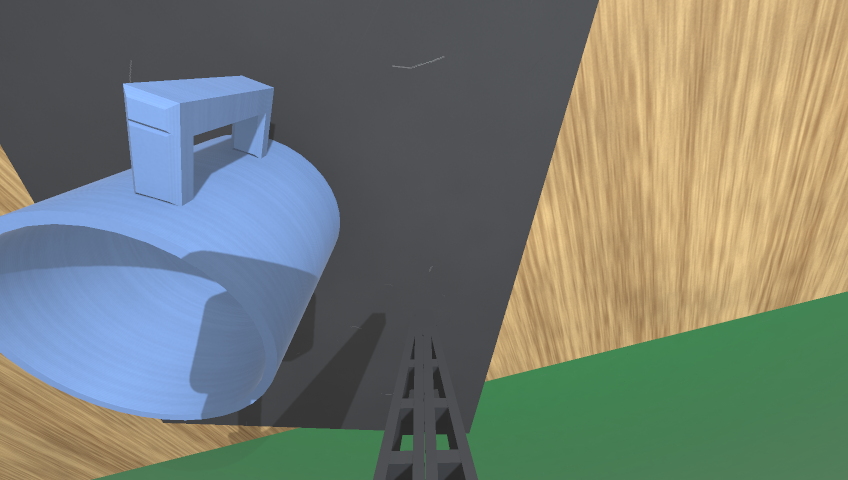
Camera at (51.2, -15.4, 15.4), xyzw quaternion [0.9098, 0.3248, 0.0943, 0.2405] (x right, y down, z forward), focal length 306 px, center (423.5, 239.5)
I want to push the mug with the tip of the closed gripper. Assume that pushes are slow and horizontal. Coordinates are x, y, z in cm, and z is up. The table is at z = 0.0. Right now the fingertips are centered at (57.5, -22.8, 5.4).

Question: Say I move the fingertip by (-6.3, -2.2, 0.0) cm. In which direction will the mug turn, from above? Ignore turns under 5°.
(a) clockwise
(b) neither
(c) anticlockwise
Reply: b
